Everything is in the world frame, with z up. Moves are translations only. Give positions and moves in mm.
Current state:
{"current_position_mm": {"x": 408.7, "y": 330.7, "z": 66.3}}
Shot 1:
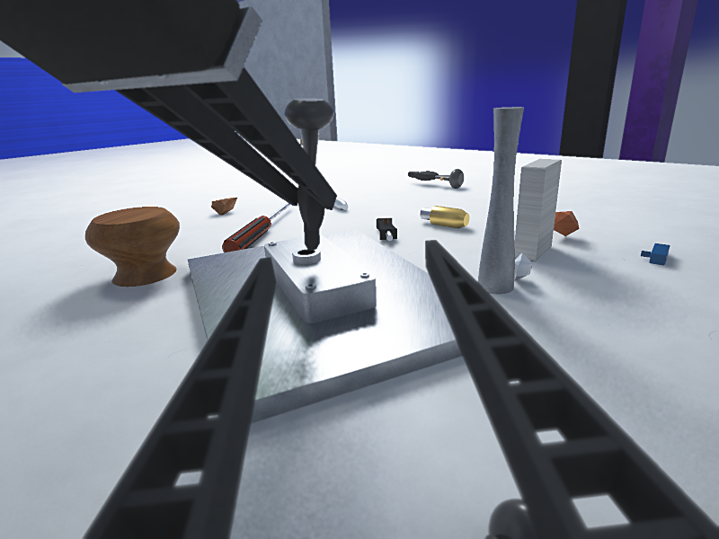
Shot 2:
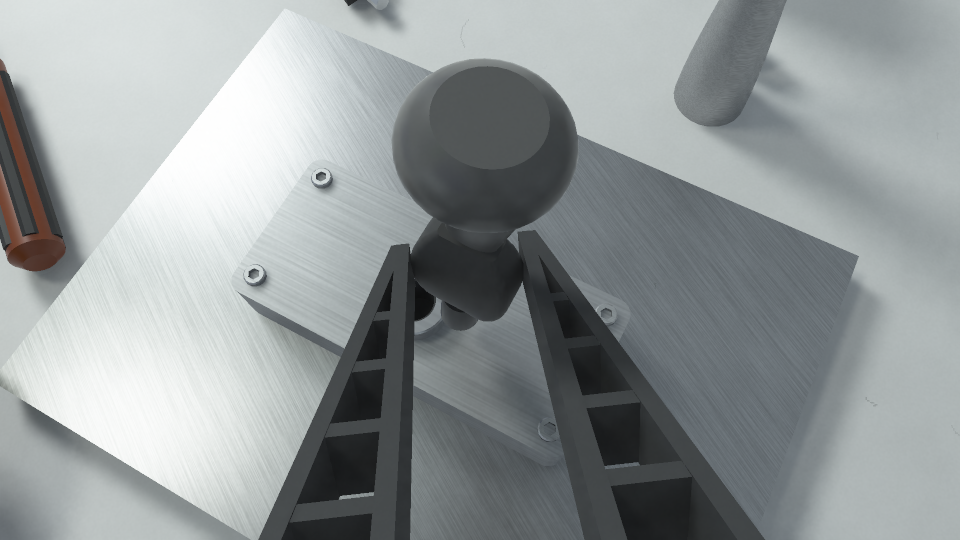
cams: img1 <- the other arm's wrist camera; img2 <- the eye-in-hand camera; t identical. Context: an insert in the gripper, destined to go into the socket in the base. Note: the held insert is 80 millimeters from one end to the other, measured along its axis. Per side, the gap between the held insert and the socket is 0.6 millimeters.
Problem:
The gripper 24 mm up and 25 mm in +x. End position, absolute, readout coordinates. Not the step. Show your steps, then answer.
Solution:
Now at {"x": 408.7, "y": 330.7, "z": 66.3}
Move by {"x": 25.0, "y": 0.0, "z": 24.0}
x: 408.7 + 25.0 = 433.7
y: 330.7 + 0.0 = 330.7
z: 66.3 + 24.0 = 90.3
Final answer: {"x": 433.7, "y": 330.7, "z": 90.3}
